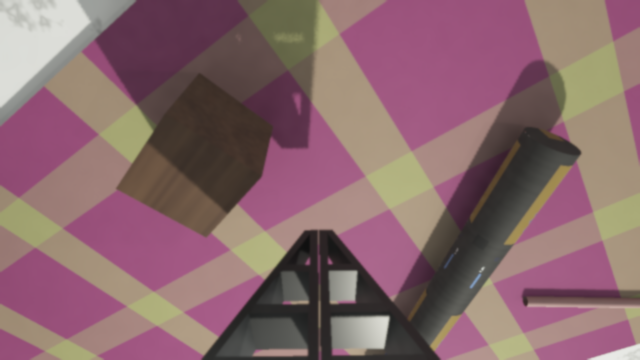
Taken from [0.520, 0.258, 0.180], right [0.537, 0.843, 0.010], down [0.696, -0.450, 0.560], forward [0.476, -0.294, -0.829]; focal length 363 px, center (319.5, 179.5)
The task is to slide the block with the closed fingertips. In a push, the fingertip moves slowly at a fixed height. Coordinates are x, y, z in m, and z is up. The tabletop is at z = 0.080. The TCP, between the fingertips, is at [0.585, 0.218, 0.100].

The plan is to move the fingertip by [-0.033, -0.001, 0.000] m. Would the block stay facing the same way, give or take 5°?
No.

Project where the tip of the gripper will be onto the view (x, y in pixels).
[248, 164]

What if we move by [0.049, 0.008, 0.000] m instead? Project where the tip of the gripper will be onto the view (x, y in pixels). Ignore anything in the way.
[411, 316]
